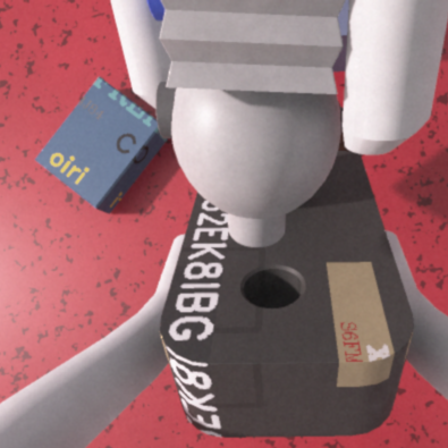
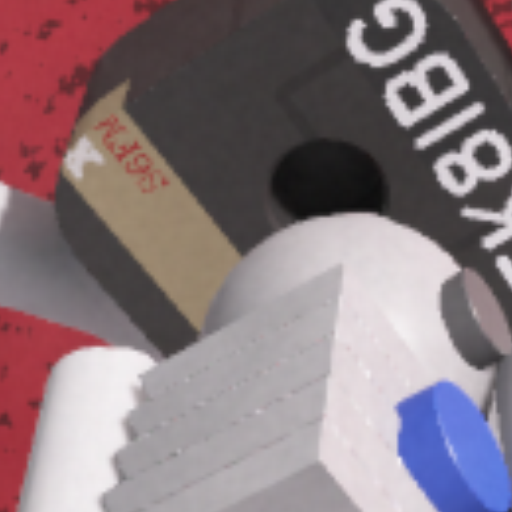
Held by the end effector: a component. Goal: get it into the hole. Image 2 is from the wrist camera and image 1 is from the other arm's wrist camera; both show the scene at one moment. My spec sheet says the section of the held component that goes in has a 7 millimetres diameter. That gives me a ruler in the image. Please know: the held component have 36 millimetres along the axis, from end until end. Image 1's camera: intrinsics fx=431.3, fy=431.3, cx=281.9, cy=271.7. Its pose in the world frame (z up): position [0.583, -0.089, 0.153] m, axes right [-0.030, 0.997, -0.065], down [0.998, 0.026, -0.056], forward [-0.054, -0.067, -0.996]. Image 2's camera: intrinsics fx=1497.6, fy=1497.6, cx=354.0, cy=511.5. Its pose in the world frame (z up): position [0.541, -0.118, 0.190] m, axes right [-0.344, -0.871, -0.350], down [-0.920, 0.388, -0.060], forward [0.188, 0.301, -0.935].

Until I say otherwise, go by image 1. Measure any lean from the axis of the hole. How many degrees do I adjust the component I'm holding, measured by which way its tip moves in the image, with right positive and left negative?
3°
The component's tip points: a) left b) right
a
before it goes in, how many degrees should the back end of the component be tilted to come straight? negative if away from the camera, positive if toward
-2°
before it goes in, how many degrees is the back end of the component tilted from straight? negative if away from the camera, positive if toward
+2°
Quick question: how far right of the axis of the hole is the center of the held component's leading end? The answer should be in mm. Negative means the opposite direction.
-1.7
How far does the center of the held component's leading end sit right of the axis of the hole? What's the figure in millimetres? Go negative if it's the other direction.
-1.7
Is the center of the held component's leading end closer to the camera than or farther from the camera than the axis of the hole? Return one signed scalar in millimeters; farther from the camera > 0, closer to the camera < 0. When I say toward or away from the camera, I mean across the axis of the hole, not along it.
1.5
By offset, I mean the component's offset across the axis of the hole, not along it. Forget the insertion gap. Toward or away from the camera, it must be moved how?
Toward the camera
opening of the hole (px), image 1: [272, 285]
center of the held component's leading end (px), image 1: [256, 230]
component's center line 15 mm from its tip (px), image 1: [256, 112]
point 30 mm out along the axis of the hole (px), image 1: [262, 37]
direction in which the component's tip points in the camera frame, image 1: [-0.04, 0.74, 0.67]
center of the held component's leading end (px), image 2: [359, 258]
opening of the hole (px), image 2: [326, 198]
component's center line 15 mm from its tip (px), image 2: [344, 388]
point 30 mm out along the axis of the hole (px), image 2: [321, 458]
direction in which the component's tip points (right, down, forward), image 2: [0.06, -0.63, 0.77]
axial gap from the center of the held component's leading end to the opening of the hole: 8.0 mm
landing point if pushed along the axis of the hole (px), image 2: [358, 200]
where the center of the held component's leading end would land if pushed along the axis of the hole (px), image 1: [260, 278]
